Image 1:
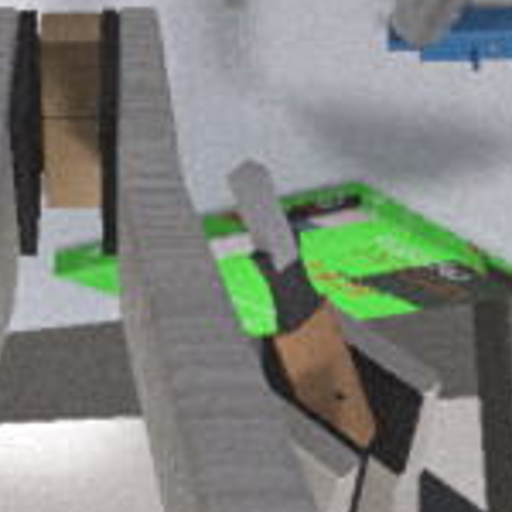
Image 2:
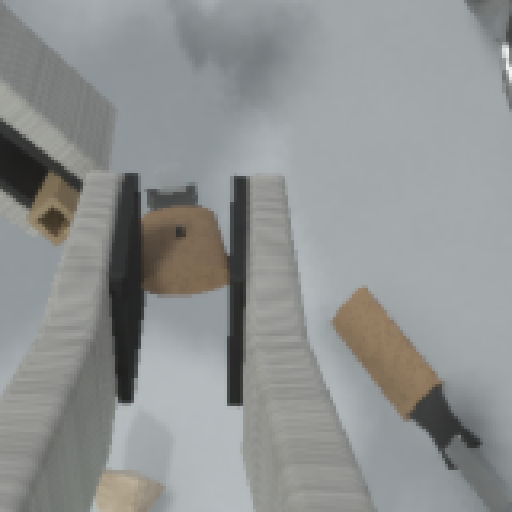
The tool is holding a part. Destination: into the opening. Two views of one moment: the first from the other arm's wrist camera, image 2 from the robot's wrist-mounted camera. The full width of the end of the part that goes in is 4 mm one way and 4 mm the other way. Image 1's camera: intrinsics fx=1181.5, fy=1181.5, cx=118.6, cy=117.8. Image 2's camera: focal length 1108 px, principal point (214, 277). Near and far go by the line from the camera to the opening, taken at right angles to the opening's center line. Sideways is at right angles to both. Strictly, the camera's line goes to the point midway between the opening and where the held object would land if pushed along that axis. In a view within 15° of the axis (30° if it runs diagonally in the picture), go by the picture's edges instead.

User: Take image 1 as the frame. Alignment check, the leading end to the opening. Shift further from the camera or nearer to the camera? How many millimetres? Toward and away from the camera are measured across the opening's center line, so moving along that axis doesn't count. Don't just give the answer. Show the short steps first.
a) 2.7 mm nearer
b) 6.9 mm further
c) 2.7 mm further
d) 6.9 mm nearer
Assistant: Image 1: leading end at (246, 170), opening at (76, 190)
Image 2: leading end at (168, 176), opening at (54, 222)
Let g be the gap along the axis, d the offset away from image 1's camera, and s the offset to the right in image 1
s ≈ 22.2 mm
In image 1 it looks -1.9 mm out along the axis: 0.81 g - 0.59 d + 0.05 s = -1.9
In image 2 it looks 13.8 mm across the axis (right is positive): 0.94 d + 0.33 s = 13.8
Solving: g = 1.3 mm, d = 6.9 mm
Final answer: d

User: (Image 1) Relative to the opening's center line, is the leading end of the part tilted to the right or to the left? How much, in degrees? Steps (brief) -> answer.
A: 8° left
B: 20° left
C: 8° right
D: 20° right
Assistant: Leading end at (246, 170)
30 mm back along its center line: (309, 337)
If it were straight, that would be at (235, 337)
The difference has a component of 72.2 px to the right
At about 6.89 px/mm, that's 72.2 / 6.89 = 10.5 mm
Its back end leans asin(10.5 / 30) = 20° that way, so its leading end points to the left
Final answer: B

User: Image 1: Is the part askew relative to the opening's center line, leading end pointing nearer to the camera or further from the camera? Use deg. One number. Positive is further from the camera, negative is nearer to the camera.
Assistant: 4
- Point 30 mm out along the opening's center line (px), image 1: (81, 361)
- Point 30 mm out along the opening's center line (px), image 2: (6, 330)
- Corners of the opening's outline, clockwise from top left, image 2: (36, 220), (53, 206), (73, 223), (55, 238)
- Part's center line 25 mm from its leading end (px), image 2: (176, 217)
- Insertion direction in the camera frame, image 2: [0.12, -0.58, 0.80]
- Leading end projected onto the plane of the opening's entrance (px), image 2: (169, 172)
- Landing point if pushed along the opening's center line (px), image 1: (246, 163)

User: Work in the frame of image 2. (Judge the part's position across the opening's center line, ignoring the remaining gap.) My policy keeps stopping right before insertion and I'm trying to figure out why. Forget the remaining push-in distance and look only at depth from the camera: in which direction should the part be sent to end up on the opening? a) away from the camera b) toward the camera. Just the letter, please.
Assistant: a
